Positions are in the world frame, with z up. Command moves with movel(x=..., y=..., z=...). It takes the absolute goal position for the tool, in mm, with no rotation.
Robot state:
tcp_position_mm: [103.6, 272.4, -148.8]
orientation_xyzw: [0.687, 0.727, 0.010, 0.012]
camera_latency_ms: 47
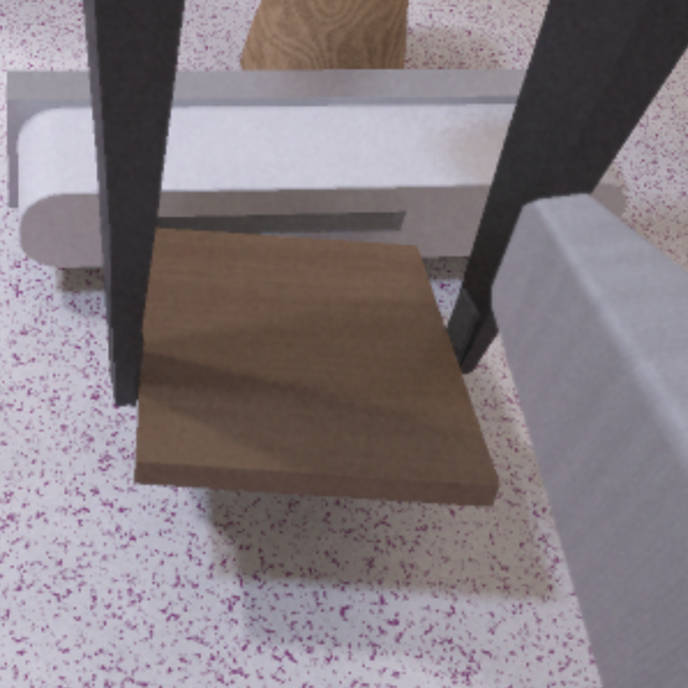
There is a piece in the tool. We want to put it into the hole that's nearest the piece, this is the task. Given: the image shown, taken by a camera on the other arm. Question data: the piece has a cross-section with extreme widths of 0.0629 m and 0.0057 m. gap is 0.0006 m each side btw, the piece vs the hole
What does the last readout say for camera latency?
47 ms
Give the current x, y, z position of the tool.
[103.6, 272.4, -148.8]
